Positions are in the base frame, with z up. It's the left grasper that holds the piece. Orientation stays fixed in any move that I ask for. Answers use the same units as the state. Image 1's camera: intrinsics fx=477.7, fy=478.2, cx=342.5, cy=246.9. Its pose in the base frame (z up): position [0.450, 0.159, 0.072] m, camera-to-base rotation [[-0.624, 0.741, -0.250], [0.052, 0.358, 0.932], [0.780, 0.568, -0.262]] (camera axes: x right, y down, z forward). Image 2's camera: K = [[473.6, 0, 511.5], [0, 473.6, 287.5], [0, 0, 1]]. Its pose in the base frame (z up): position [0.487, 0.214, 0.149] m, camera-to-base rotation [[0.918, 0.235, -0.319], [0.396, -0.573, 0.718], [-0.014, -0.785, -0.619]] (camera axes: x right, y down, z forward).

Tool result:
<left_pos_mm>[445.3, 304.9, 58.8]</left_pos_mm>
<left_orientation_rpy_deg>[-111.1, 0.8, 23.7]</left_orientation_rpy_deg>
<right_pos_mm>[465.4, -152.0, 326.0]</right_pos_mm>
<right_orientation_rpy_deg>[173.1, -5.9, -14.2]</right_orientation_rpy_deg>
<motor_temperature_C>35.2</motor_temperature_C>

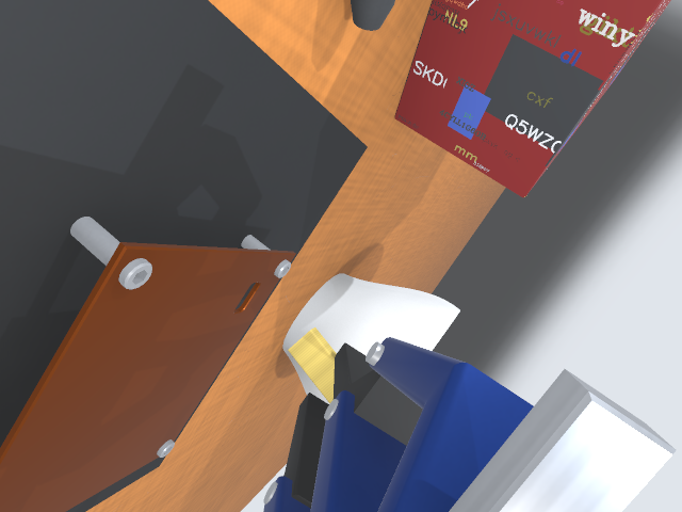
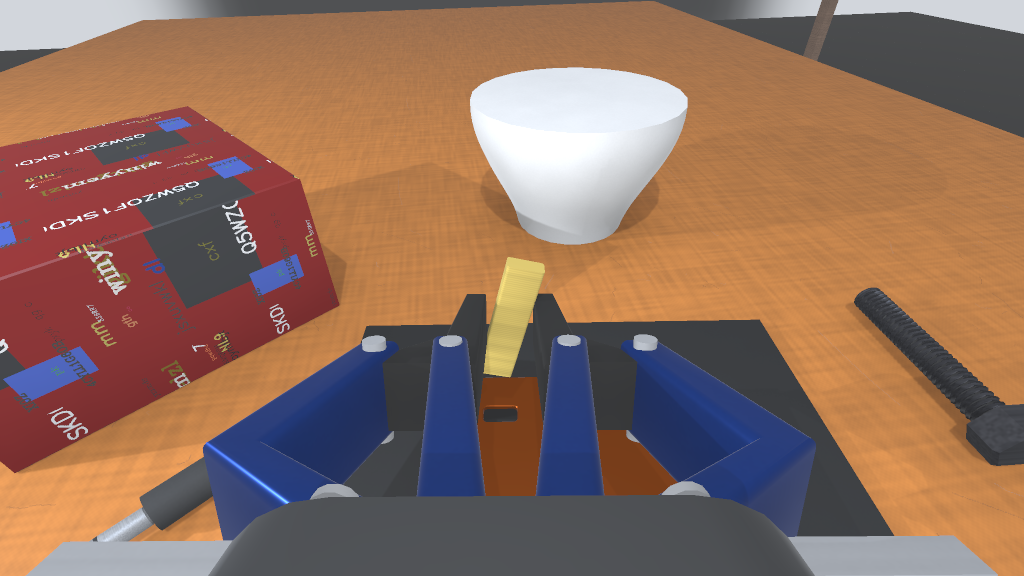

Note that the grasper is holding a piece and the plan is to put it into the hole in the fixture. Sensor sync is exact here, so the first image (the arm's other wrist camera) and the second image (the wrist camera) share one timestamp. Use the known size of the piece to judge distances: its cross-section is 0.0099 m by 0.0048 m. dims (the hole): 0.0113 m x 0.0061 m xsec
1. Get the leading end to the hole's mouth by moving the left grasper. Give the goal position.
[446.2, 305.3, 37.3]
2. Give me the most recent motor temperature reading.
35.2 C
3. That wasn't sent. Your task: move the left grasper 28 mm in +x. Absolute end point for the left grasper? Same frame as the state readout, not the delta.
[473.3, 304.9, 58.8]
